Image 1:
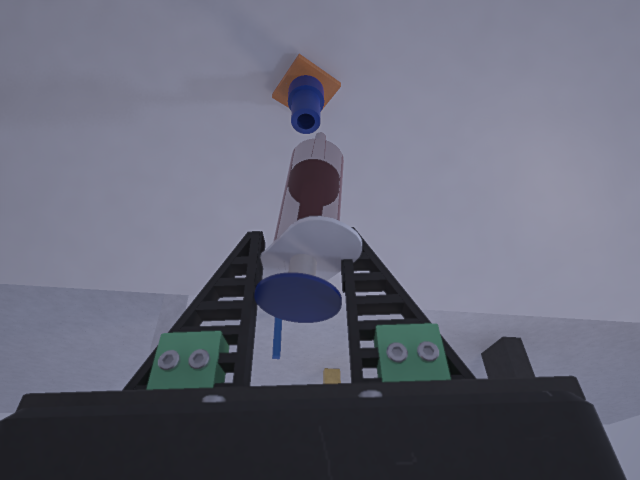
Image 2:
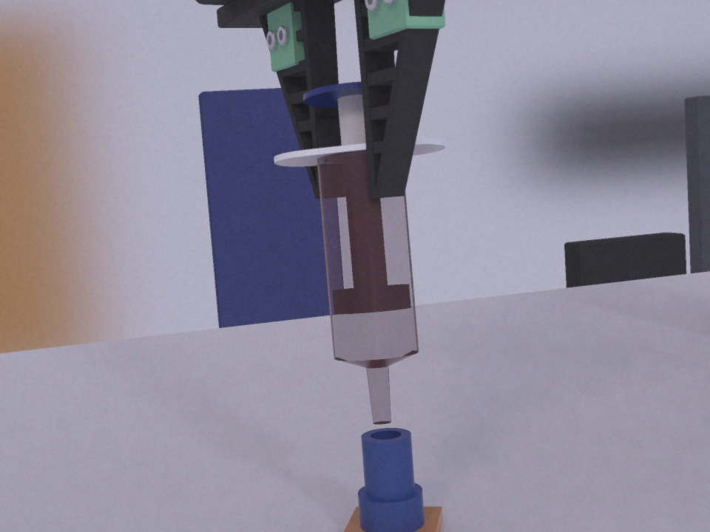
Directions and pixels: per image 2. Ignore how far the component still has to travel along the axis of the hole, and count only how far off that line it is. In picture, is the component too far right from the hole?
No
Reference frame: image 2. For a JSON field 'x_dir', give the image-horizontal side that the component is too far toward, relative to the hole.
left
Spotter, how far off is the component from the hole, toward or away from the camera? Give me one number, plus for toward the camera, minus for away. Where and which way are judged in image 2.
+8 mm
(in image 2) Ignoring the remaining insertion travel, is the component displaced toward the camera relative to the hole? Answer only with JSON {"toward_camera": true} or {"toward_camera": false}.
{"toward_camera": true}
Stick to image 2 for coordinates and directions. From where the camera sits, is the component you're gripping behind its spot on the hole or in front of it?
In front
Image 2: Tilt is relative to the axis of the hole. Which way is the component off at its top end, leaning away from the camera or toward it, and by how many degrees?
Away from the camera, 6°
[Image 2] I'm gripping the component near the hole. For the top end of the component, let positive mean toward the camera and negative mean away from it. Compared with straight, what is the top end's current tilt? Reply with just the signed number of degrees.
-6
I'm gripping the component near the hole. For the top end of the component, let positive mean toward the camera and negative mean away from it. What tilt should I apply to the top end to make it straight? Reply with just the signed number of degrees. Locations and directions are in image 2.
6
